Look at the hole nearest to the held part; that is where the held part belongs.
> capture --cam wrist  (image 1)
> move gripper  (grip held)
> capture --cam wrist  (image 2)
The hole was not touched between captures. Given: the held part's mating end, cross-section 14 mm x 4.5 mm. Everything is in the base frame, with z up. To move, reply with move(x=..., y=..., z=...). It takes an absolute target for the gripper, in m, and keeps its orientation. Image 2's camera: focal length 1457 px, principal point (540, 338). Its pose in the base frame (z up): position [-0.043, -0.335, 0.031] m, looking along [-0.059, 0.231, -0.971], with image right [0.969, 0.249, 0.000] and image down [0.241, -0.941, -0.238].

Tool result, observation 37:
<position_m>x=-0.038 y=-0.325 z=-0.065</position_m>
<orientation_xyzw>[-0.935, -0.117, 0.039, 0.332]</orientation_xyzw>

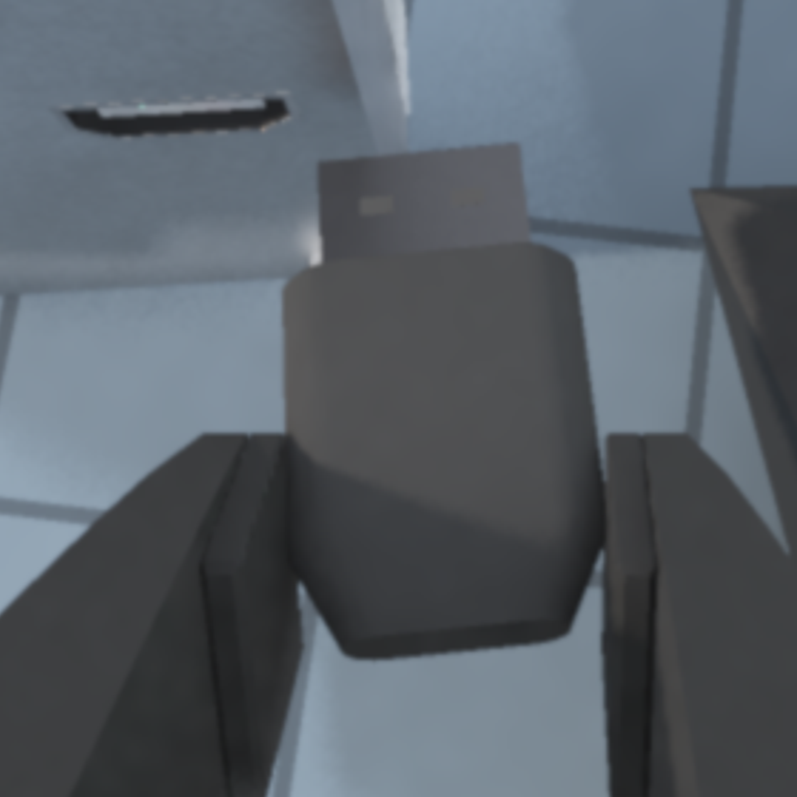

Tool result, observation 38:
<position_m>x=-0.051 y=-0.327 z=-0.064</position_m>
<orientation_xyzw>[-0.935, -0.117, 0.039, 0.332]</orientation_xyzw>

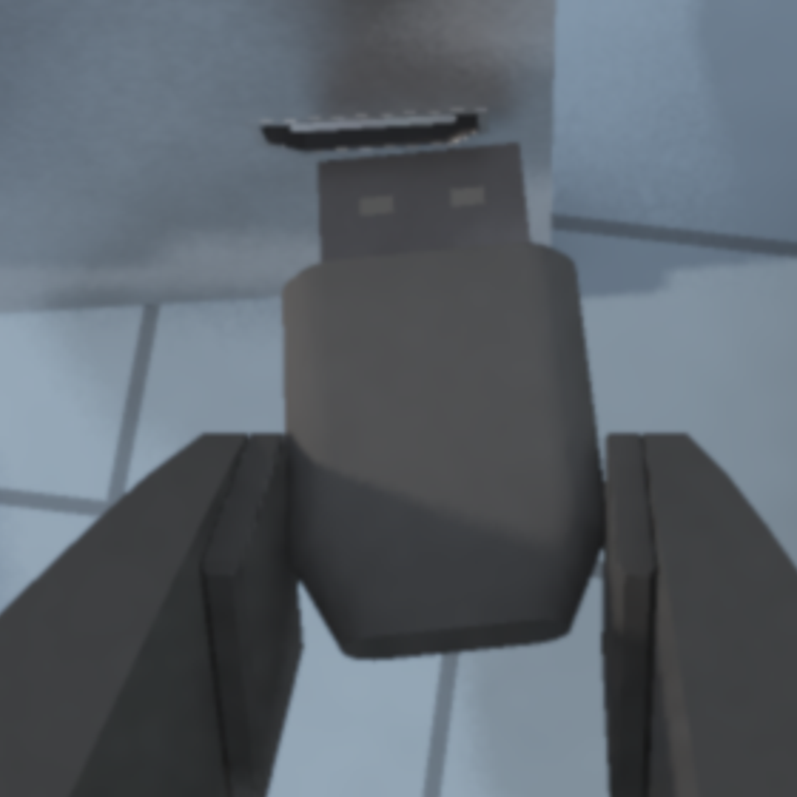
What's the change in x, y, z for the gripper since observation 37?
x=-0.013 y=-0.002 z=0.001
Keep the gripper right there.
move(x=-0.051, y=-0.327, z=-0.064)
